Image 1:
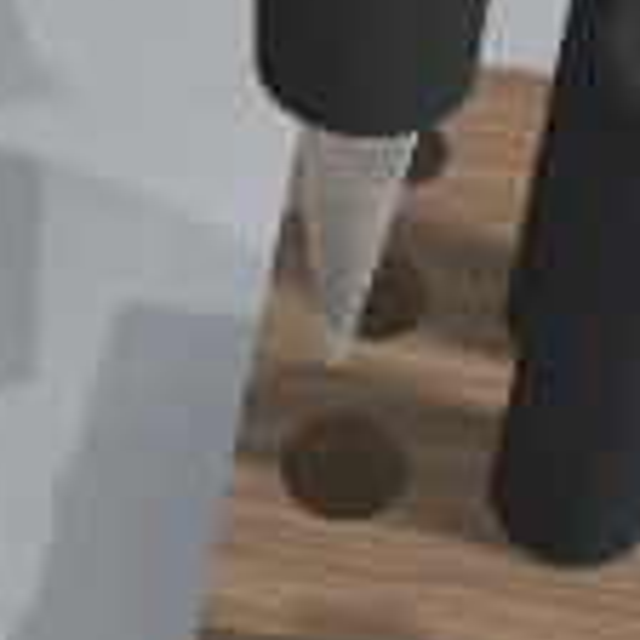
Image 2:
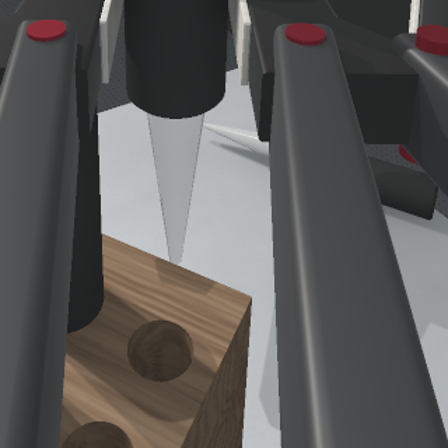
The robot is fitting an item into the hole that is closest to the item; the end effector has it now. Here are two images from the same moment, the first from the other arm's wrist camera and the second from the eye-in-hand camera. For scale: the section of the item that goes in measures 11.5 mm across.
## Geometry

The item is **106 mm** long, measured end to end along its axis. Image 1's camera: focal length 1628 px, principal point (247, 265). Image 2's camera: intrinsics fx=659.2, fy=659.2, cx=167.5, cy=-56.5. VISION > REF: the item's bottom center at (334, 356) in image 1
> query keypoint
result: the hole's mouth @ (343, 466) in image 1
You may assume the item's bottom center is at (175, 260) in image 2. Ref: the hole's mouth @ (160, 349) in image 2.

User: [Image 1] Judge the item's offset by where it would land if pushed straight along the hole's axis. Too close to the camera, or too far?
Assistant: Too close.

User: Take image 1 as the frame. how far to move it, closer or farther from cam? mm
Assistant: farther, 2.3 mm
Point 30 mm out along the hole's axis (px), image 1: (362, 297)
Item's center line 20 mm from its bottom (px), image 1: (348, 222)
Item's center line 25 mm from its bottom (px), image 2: (175, 156)
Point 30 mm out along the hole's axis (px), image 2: (161, 237)
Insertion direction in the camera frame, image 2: [-0.01, 0.94, 0.35]
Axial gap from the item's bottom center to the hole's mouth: 23.1 mm
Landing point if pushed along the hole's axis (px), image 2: (174, 344)
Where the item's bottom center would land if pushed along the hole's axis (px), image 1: (322, 482)

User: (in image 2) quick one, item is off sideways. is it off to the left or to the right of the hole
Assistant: to the right

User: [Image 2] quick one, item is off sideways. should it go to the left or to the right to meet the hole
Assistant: to the left
